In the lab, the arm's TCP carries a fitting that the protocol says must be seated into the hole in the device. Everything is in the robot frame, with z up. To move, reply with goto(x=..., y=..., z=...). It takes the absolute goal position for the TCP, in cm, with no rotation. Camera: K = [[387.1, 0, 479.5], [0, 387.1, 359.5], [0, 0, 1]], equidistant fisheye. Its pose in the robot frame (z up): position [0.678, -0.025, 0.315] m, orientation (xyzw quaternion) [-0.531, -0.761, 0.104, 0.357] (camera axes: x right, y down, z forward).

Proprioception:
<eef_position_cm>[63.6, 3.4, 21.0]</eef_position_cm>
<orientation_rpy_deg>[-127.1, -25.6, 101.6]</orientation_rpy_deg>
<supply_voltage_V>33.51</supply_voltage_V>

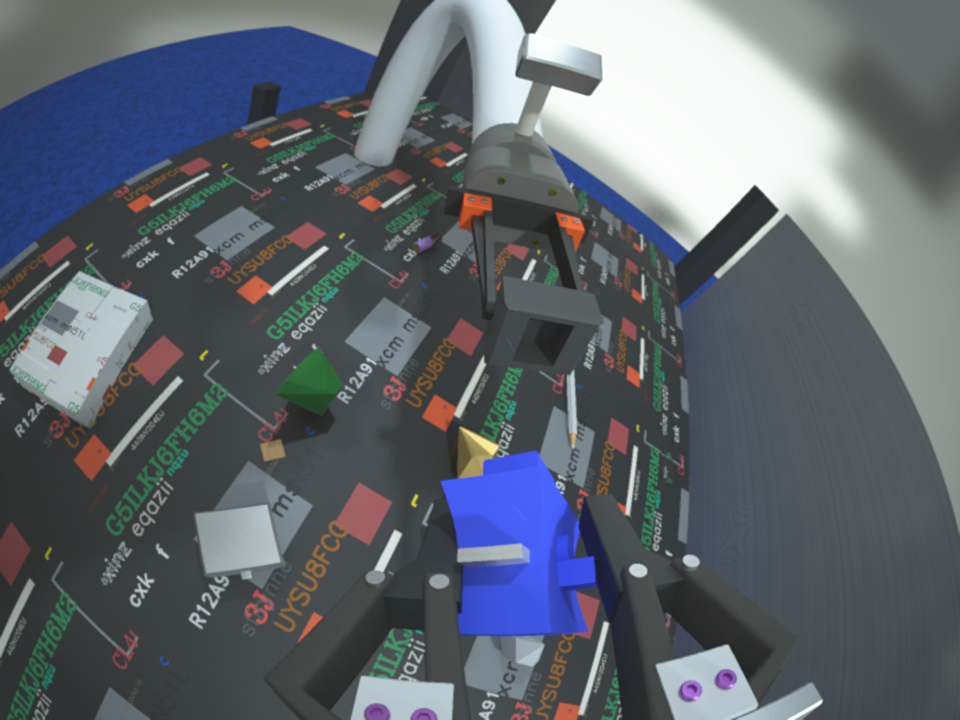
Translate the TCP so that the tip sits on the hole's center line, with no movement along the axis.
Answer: goto(x=63.4, y=4.4, z=21.7)
